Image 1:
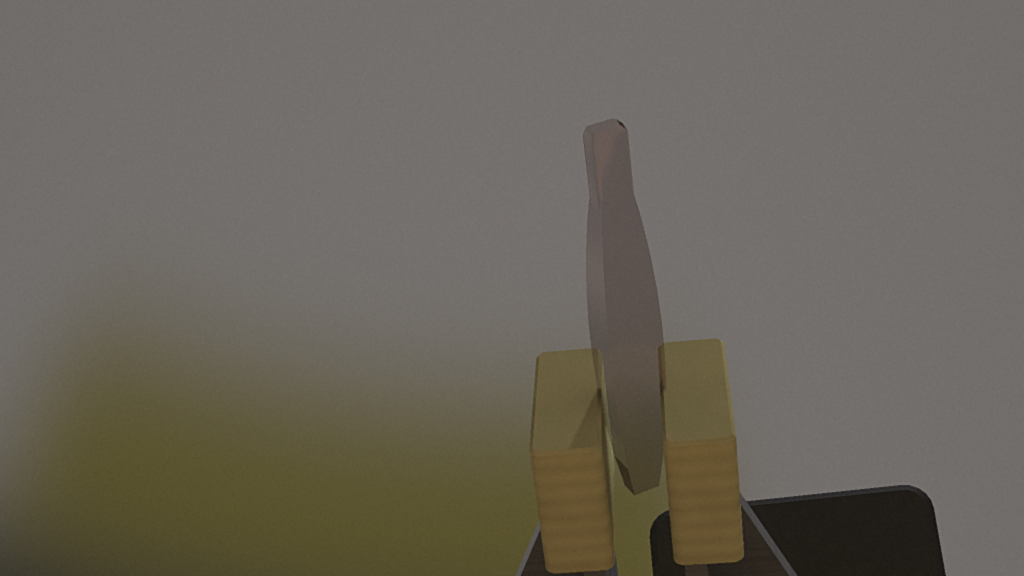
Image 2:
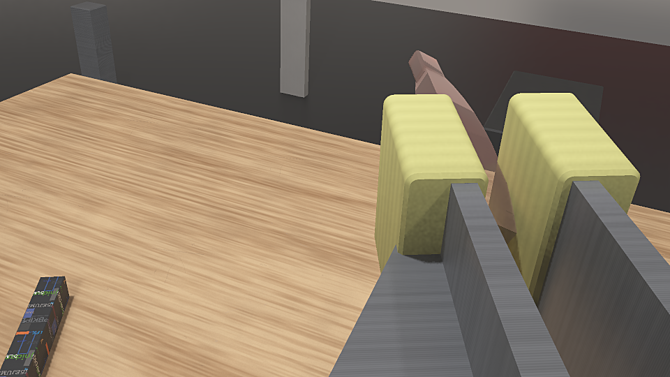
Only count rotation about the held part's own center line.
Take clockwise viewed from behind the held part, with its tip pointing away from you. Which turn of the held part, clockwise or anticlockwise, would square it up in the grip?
Anticlockwise

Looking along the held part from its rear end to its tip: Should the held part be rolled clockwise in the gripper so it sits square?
No

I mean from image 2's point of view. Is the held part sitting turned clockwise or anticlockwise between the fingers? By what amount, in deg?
28 degrees clockwise

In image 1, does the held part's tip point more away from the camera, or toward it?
Toward
